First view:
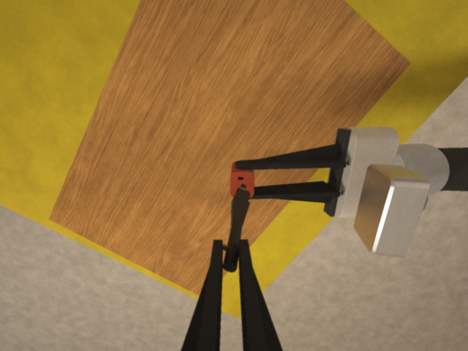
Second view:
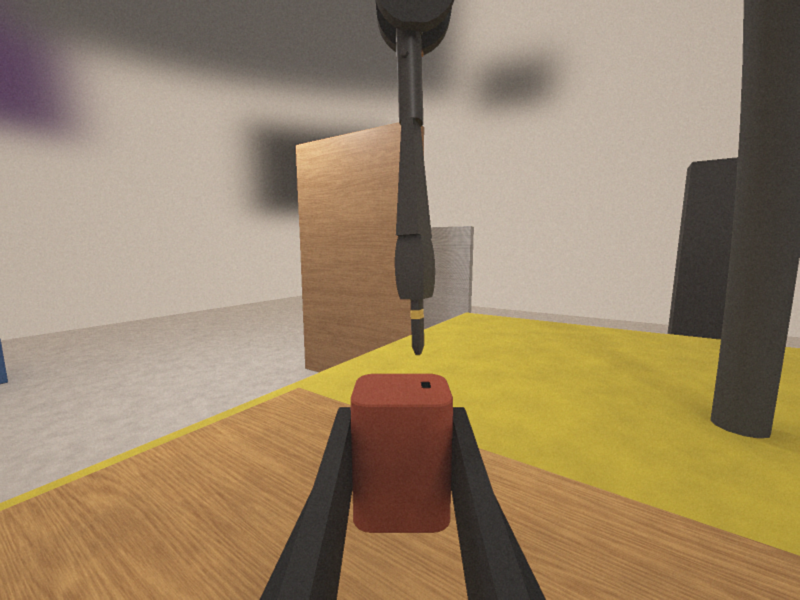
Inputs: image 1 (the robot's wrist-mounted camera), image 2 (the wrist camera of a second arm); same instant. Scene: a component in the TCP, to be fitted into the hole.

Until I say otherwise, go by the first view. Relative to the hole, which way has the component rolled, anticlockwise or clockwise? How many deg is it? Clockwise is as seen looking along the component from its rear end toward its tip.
Can't tell exactly from this view: probably between 31° clockwise and 5° anticlockwise. A closer look or another angle would help.
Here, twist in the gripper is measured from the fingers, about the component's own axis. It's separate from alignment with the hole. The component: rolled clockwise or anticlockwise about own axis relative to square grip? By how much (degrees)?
Unclear from this view: somewhere between 26° clockwise and 10° anticlockwise. I'd look again from closer, or from another side.
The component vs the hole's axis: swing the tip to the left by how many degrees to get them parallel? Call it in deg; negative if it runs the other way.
5
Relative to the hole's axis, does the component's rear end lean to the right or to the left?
left
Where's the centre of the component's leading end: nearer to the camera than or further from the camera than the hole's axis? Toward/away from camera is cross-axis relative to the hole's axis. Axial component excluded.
further
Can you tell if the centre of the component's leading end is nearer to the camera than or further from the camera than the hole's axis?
further
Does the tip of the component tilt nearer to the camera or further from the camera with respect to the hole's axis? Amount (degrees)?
nearer, 2°
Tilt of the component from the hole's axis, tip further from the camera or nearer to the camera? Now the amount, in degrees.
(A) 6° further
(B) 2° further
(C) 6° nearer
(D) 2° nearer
D
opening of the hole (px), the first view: (240, 178)
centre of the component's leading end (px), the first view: (243, 184)
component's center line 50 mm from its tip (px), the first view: (238, 214)
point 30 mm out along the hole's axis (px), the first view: (240, 191)
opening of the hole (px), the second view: (425, 384)
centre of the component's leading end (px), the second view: (418, 354)
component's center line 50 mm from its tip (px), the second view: (412, 174)
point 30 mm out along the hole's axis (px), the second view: (426, 283)
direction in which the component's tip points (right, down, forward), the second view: [0.03, 1.00, 0.06]
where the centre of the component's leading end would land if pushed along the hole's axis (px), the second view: (418, 388)
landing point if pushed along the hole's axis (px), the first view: (243, 180)
